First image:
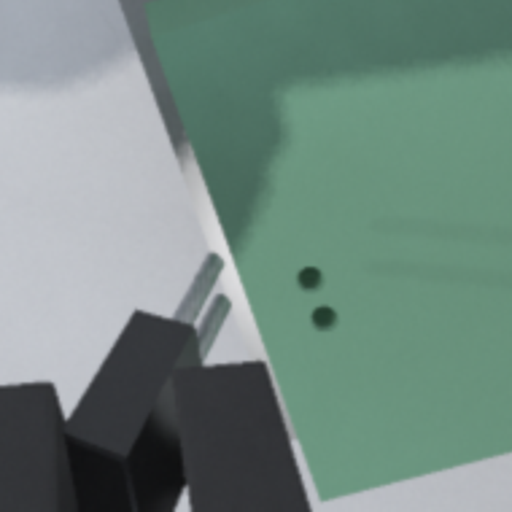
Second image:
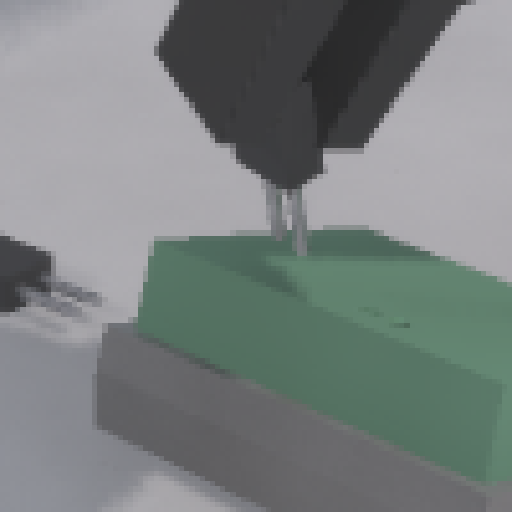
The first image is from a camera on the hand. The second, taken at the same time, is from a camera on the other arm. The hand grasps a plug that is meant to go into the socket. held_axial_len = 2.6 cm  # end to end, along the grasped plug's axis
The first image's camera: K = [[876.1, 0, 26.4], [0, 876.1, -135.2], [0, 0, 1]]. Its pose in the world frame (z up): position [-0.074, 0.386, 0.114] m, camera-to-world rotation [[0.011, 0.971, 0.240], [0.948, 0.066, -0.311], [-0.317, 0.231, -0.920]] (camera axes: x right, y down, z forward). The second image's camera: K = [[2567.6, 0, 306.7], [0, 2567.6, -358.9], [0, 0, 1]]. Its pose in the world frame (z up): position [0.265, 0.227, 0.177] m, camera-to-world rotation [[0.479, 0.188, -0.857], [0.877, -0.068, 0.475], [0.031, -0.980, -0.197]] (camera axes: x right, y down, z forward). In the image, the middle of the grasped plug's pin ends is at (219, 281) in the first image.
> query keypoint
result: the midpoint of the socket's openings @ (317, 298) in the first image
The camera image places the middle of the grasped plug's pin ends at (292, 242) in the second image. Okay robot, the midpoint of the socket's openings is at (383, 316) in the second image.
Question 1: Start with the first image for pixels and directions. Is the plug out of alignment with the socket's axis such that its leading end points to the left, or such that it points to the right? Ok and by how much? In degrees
Right, 30°
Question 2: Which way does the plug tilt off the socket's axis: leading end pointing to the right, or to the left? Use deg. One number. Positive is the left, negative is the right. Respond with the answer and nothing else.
-30
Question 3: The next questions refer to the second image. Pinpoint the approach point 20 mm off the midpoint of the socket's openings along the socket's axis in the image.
(415, 166)
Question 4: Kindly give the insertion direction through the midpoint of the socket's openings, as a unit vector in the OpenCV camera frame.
[-0.21, 0.98, -0.01]
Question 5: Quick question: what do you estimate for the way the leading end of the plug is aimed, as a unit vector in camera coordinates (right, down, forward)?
[0.13, 0.91, 0.38]
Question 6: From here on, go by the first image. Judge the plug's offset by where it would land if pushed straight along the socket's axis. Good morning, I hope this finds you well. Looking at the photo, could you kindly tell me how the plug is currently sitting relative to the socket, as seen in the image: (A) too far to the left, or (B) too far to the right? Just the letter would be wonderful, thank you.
A
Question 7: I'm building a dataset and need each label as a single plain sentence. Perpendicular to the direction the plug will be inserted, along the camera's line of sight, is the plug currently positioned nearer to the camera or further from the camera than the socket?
It is positioned nearer to the camera.
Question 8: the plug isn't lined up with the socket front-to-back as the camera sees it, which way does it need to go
back, away from the camera
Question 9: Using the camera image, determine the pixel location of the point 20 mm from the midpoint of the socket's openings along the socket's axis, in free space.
(376, 439)
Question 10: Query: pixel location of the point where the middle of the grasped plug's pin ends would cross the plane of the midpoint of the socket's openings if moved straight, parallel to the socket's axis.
(209, 242)
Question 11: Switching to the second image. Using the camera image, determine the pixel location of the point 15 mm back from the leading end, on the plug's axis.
(276, 146)
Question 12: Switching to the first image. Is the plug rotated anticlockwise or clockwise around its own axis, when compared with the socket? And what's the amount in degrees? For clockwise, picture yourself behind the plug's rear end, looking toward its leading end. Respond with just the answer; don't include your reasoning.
Clockwise, 11°
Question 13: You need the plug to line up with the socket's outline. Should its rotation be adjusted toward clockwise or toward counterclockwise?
It should be adjusted toward counterclockwise.
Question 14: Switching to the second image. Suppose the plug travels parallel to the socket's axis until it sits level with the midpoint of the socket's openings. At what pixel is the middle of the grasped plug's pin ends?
(280, 295)
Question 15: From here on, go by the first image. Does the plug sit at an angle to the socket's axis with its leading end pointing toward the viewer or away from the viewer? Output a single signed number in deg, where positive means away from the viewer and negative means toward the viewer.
-1
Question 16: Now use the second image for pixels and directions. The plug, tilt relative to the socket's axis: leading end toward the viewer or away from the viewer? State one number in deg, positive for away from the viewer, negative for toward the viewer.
26
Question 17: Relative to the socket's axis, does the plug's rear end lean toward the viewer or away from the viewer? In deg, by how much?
Toward, 26°
